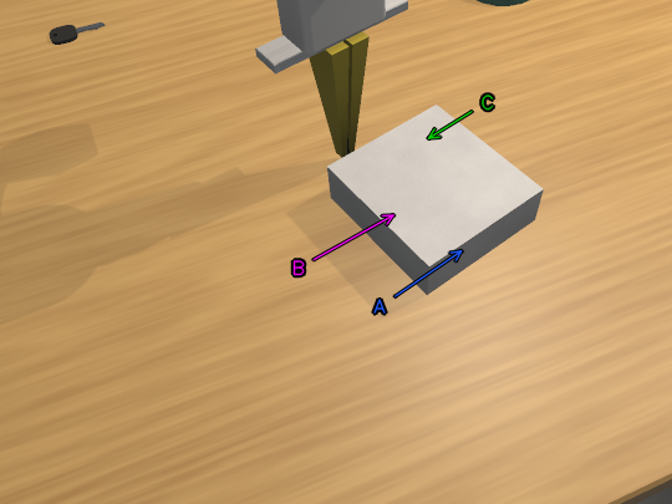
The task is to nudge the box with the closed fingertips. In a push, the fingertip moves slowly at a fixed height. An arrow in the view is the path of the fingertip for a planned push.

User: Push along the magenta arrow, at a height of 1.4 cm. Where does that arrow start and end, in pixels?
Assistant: From [313, 259] to [393, 215]

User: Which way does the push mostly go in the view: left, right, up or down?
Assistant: right

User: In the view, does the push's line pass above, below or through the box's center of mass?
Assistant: Through it

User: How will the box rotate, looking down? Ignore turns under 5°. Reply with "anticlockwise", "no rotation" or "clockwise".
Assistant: no rotation
